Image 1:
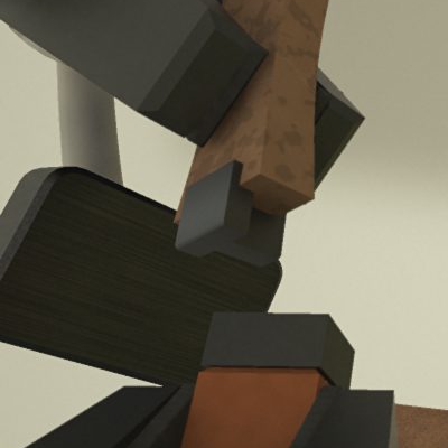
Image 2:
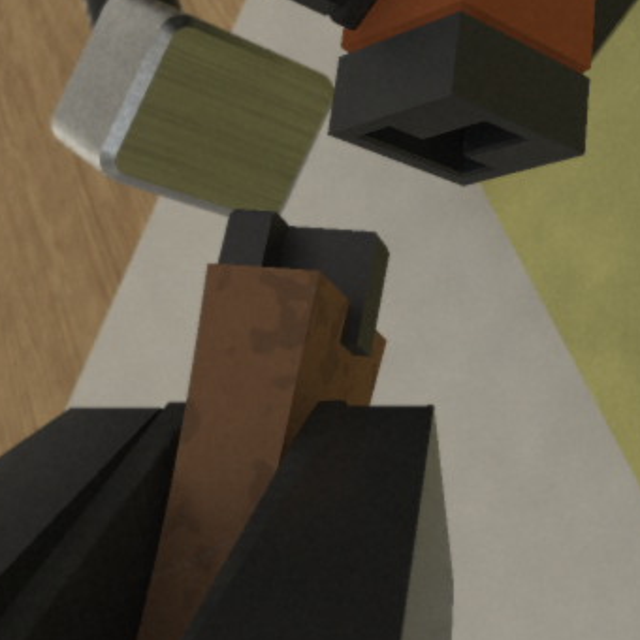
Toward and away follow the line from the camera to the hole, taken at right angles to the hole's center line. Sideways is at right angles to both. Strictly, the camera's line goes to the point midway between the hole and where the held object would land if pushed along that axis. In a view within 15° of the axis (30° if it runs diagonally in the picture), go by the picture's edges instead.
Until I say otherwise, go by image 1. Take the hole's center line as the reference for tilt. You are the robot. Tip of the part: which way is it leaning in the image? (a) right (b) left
a
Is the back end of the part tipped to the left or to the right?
left
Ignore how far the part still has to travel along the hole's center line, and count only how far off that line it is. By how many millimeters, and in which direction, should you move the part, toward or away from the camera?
6 mm away from the camera
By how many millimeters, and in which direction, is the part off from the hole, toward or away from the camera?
6 mm toward the camera
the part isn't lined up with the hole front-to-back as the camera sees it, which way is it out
forward, toward the camera
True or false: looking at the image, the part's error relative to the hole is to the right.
False
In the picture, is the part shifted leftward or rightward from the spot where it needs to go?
It's shifted leftward.
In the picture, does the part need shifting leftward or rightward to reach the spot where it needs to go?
It needs shifting rightward.
